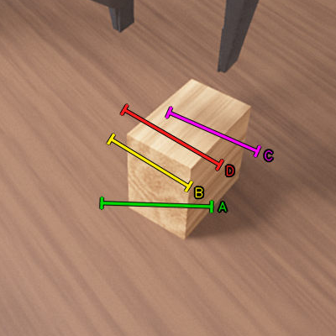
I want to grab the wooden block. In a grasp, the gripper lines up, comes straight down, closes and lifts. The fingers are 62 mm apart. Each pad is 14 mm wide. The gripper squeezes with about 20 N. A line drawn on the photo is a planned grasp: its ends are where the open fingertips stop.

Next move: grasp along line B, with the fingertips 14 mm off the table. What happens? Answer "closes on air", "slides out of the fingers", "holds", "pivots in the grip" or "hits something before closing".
hits something before closing
